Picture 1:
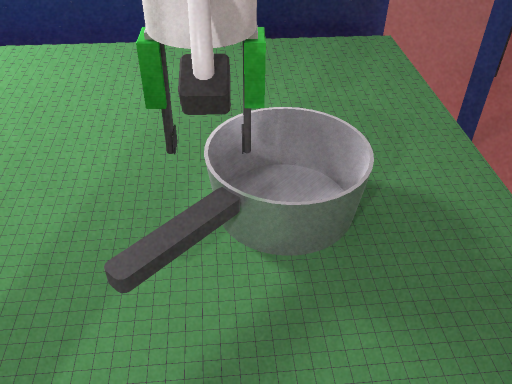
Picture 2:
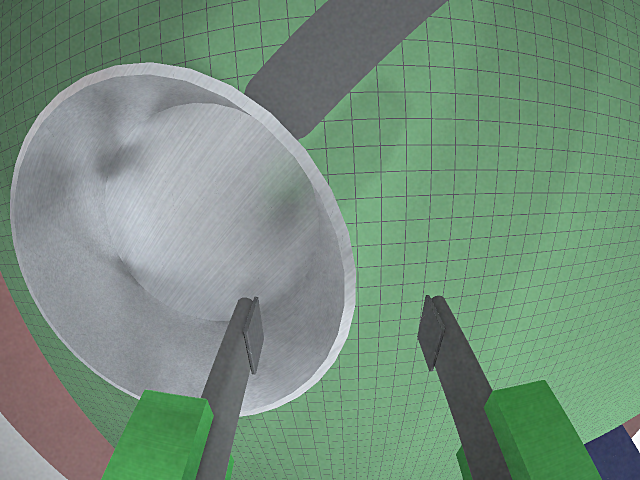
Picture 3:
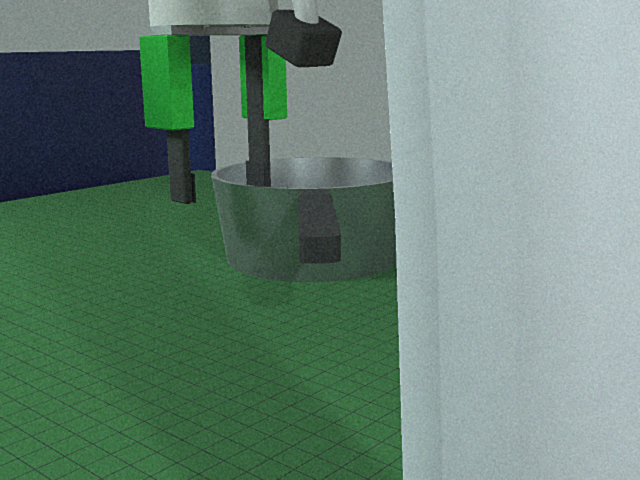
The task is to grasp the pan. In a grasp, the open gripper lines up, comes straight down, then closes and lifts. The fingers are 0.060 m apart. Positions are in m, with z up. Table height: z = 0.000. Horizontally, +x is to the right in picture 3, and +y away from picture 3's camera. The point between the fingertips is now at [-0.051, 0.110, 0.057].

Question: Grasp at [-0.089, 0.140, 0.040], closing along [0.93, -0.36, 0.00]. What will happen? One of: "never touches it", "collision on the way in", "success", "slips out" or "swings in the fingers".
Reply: collision on the way in

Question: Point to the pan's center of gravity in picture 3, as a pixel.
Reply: [313, 226]
